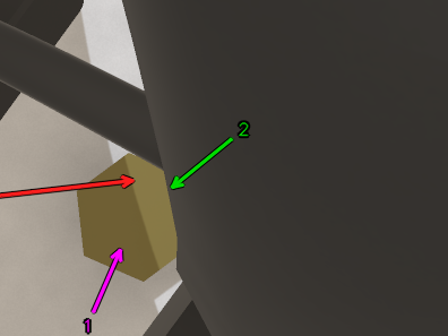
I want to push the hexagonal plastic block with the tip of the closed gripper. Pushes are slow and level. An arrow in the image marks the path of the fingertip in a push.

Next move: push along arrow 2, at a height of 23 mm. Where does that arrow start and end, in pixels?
From (231, 139) to (172, 186)

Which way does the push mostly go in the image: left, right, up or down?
left

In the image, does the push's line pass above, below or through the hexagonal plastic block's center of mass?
Through it

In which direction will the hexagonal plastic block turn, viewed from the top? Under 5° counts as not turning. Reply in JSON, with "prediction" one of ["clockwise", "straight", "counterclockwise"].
{"prediction": "straight"}
